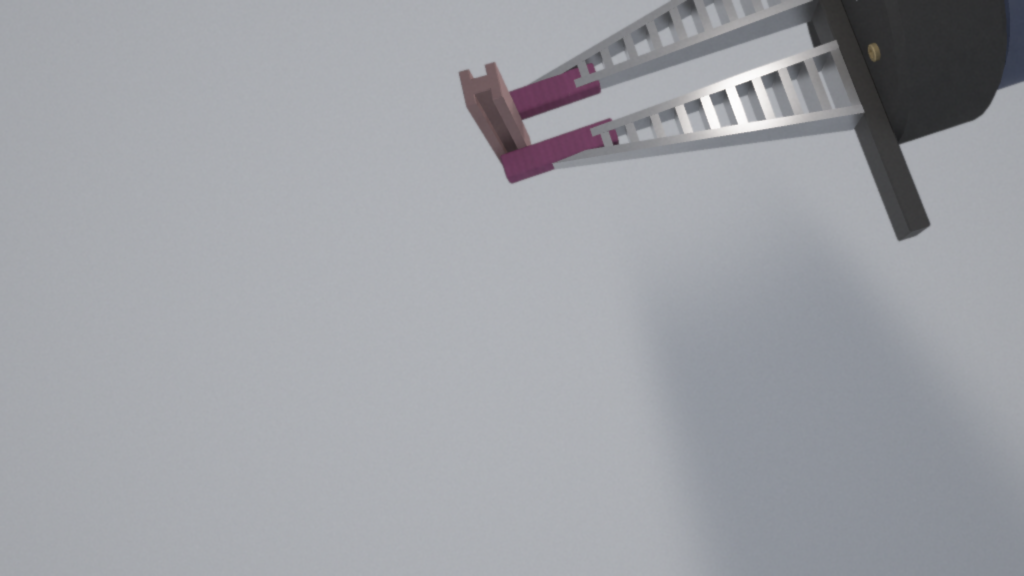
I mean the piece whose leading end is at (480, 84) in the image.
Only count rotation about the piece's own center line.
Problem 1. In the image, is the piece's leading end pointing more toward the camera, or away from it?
Toward
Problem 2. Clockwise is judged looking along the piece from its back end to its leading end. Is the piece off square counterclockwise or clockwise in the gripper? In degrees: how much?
4 degrees counterclockwise
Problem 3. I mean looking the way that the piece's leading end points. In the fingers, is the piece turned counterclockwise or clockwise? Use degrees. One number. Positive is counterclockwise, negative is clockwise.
4
